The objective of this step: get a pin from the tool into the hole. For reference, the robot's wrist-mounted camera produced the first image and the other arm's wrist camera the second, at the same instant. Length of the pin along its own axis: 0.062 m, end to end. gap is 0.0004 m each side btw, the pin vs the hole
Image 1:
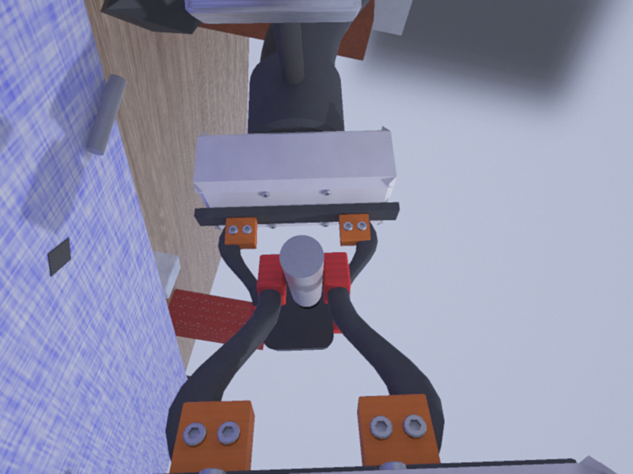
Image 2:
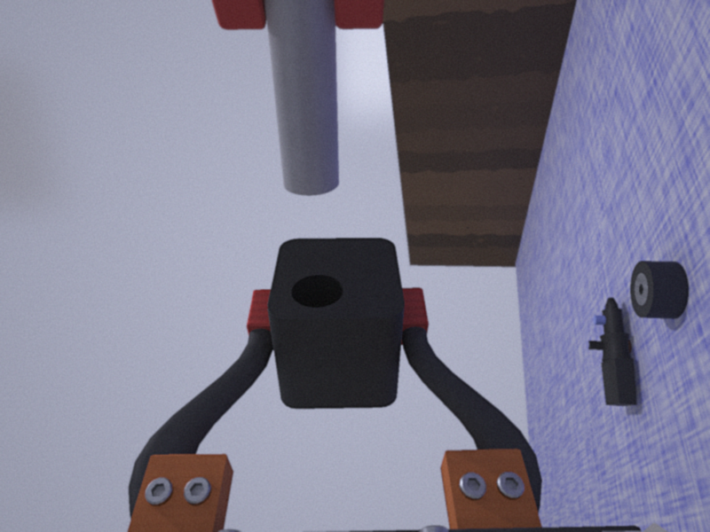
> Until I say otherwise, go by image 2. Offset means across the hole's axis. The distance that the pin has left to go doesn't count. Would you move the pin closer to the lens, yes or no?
Yes

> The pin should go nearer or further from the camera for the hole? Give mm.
Nearer, 2.8 mm.
